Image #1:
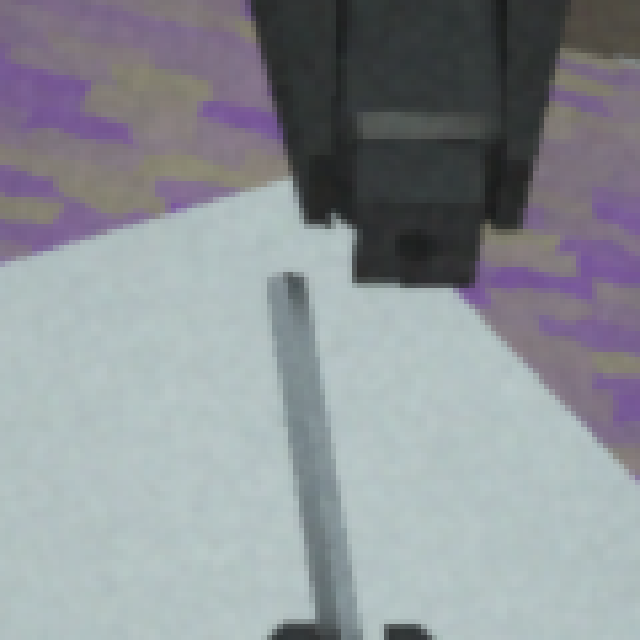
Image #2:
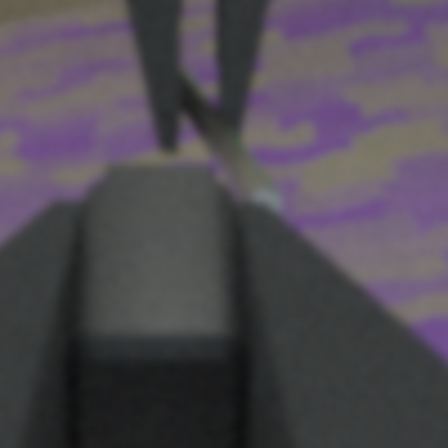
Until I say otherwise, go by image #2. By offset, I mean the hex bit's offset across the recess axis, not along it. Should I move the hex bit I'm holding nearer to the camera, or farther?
I should move it nearer.
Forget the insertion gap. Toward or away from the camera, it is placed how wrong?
Too far away from the camera
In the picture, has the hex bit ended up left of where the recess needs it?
No
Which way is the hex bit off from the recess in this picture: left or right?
right
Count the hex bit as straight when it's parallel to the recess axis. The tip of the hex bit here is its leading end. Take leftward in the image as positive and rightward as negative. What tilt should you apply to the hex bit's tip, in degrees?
10°
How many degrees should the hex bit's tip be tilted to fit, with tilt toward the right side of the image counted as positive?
-10°
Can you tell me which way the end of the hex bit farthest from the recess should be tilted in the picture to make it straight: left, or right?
Right
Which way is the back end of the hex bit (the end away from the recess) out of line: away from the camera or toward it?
Away from the camera
